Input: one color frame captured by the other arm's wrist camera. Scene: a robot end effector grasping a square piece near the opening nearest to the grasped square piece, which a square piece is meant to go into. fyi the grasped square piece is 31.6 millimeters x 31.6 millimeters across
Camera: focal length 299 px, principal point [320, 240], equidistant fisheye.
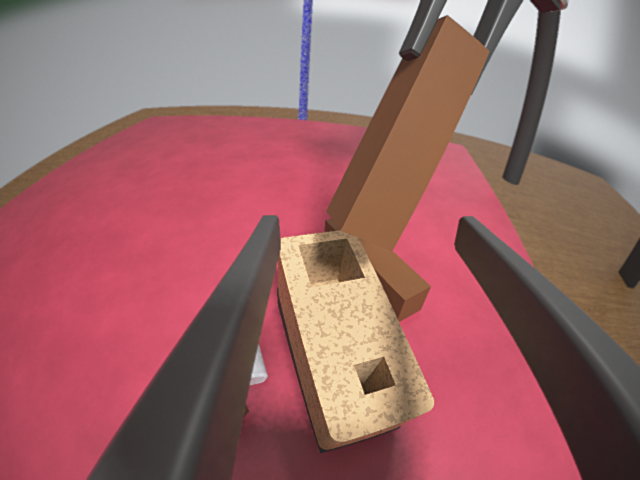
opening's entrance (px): [330, 261]
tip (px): [357, 230]
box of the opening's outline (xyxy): [298, 238, 365, 287]
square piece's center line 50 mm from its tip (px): [399, 148]
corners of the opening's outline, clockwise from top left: [298, 245], [347, 238], [365, 277], [311, 287]
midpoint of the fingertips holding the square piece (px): [435, 75]
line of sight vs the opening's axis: 40.6°
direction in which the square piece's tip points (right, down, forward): [-0.43, 0.86, 0.26]
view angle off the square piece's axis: 79.6°
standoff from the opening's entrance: 34.5 mm
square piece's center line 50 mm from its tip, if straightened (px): [377, 149]
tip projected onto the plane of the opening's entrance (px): [347, 269]
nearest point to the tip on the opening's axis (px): [338, 221]

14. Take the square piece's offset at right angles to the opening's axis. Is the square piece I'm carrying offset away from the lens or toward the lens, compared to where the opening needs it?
It's offset toward the lens.

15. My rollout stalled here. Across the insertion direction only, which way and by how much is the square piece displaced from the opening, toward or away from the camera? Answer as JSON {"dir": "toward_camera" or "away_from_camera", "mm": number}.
{"dir": "toward_camera", "mm": 4.0}

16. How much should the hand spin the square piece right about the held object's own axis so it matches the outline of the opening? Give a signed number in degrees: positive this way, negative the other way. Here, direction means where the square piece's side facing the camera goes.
10.6

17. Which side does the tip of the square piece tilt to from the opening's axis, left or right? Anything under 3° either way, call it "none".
left

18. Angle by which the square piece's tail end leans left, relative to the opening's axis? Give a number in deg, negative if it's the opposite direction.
-14.4

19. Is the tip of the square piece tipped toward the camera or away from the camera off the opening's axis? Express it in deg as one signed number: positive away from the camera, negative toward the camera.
-31.3

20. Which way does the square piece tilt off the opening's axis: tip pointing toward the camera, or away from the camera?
toward
